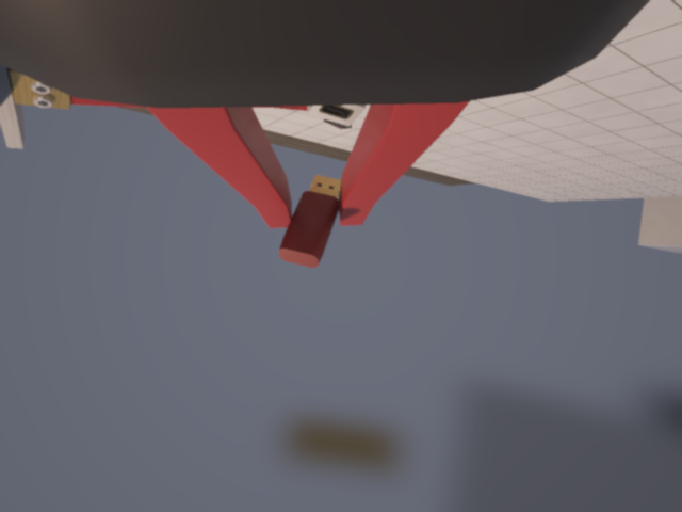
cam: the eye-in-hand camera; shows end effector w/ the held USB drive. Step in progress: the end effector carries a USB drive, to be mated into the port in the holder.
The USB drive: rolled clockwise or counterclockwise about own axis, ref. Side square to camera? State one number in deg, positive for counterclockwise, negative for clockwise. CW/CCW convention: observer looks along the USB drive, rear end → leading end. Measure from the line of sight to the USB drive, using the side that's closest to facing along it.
14
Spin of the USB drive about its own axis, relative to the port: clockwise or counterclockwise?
Counterclockwise
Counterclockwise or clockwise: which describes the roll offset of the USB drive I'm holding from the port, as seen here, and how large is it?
Counterclockwise, 28°.
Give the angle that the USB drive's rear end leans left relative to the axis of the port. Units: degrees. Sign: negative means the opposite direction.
18
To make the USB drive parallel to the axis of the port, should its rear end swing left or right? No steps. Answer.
Right
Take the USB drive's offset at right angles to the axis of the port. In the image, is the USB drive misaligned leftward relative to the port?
Yes
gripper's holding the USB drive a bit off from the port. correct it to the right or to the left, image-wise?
to the right
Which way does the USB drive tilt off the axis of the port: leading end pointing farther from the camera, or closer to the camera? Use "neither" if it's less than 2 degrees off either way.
Farther
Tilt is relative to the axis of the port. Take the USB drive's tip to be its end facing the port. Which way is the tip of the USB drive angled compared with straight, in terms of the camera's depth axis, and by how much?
Away from the camera, 18°
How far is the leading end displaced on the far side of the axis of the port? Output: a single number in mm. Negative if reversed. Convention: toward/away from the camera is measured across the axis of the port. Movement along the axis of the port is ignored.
9.0
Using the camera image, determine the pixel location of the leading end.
(328, 180)
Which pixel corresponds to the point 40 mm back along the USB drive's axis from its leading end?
(301, 251)
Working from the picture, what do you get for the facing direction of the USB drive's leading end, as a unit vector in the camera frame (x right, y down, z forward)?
[0.25, -0.78, 0.58]
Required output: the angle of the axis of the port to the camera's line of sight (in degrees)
52 degrees
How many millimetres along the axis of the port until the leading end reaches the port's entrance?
29.2 mm
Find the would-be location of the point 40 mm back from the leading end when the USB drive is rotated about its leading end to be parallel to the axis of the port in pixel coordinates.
(334, 268)
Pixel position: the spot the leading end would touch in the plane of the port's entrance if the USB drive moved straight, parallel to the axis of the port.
(325, 124)
